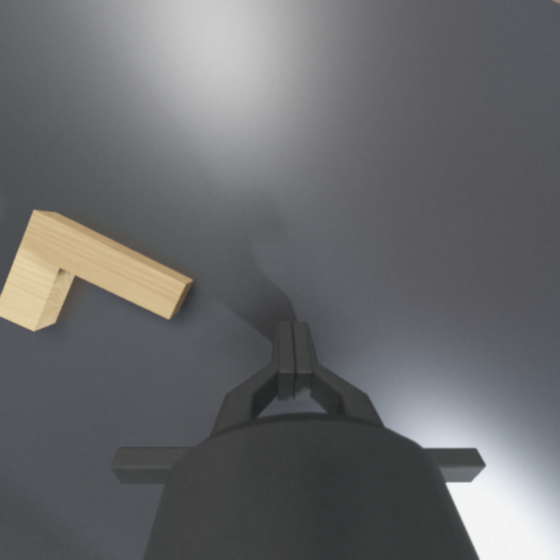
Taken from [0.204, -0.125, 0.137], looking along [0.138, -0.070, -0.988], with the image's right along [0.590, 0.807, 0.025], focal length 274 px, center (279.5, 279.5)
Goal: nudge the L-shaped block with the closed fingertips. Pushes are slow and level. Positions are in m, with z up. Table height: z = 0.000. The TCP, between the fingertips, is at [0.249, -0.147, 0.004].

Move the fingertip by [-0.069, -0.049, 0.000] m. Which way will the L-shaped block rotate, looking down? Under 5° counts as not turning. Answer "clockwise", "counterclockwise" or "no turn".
no turn

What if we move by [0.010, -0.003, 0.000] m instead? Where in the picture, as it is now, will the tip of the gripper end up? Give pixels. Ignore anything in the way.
[297, 354]

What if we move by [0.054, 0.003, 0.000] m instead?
[354, 410]

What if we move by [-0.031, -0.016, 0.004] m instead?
[227, 306]

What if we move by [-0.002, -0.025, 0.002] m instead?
[249, 361]

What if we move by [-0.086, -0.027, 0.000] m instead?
[137, 227]

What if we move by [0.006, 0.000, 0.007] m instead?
[299, 350]
